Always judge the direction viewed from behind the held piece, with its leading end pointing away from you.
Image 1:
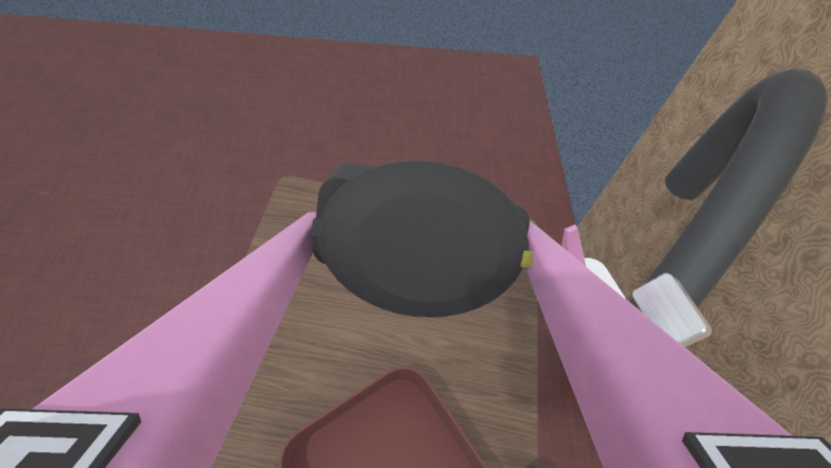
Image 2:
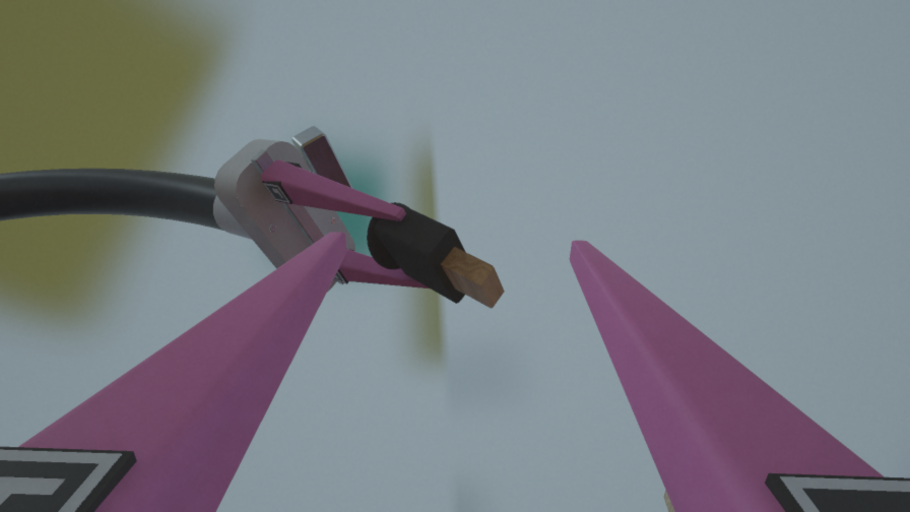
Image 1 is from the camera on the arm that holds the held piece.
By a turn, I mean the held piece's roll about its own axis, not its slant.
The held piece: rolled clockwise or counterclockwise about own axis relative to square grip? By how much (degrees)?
8° clockwise
